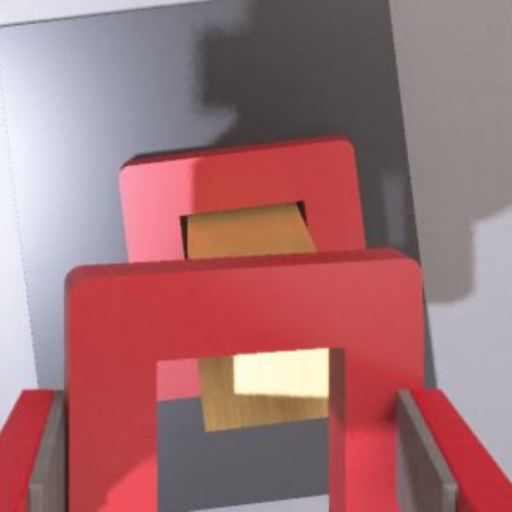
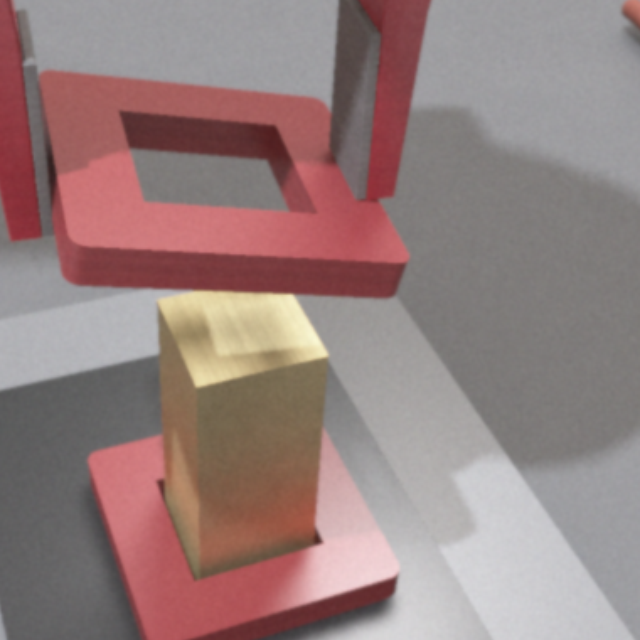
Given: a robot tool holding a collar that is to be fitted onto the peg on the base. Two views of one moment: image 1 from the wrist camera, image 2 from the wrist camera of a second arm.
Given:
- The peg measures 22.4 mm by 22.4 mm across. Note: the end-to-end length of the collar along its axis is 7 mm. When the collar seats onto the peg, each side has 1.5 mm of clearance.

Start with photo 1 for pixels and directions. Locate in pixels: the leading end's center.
(239, 432)

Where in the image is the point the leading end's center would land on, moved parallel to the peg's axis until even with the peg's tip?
(230, 359)

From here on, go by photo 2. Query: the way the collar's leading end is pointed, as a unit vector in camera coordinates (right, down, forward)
[-0.24, 0.80, 0.54]

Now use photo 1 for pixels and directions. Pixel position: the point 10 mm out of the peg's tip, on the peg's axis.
(271, 377)

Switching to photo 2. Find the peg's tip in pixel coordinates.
(240, 327)

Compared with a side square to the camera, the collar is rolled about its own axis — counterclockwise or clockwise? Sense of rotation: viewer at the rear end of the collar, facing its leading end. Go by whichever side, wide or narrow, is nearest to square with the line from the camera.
Counterclockwise

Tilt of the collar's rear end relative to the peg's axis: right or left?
Right

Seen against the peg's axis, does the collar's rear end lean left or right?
Right

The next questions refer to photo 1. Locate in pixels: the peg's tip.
(266, 353)

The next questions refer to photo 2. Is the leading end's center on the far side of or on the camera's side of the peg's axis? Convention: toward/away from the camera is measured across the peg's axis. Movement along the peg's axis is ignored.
Camera's side

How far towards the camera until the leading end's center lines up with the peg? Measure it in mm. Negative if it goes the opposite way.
-2.0

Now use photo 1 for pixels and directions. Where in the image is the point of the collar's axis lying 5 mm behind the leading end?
(249, 447)

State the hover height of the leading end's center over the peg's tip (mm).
27.7 mm

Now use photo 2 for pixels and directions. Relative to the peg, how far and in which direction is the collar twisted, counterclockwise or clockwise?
It's twisted 7° clockwise.

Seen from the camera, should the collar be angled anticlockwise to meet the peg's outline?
Yes

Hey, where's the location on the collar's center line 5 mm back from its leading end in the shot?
(213, 169)

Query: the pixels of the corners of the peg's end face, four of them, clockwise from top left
(156, 299), (279, 273), (328, 355), (196, 387)

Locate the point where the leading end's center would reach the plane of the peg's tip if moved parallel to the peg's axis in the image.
(207, 335)

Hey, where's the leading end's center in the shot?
(206, 197)

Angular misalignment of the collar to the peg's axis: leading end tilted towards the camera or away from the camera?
Towards

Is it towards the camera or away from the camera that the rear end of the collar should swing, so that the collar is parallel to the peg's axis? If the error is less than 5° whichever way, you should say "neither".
neither

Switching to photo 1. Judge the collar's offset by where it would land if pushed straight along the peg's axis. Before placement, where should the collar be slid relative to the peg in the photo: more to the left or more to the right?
It should be slid more to the right.

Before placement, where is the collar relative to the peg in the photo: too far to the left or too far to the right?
It's too far to the left.
